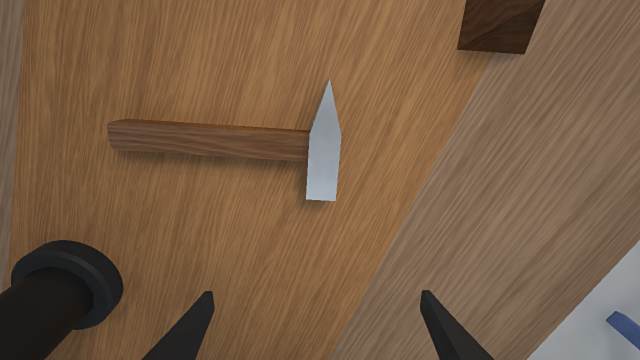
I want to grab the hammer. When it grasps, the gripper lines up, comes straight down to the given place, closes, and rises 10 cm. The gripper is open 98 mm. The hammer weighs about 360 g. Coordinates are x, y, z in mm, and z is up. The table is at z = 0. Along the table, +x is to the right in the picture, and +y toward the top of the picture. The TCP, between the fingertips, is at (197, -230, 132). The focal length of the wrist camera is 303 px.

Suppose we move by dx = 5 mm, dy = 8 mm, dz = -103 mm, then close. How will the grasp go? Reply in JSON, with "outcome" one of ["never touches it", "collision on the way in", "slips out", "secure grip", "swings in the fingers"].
{"outcome": "never touches it"}

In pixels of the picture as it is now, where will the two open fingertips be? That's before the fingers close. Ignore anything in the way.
(261, 198) and (386, 198)

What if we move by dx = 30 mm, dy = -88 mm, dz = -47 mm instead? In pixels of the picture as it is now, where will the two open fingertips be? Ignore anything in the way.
(290, 353) and (427, 352)
